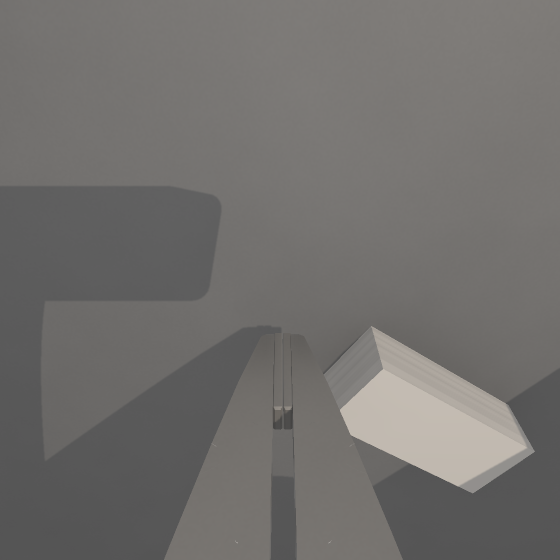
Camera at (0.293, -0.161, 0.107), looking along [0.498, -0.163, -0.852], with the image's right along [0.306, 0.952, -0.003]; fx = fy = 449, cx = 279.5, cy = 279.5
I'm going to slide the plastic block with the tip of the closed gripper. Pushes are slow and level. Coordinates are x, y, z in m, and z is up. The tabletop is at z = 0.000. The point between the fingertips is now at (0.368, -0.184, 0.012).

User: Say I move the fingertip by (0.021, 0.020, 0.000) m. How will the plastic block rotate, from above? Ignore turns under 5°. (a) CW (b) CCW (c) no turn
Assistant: c

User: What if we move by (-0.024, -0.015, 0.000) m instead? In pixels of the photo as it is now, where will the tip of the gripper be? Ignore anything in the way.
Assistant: (197, 287)

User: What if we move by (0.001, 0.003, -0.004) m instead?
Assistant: (292, 332)
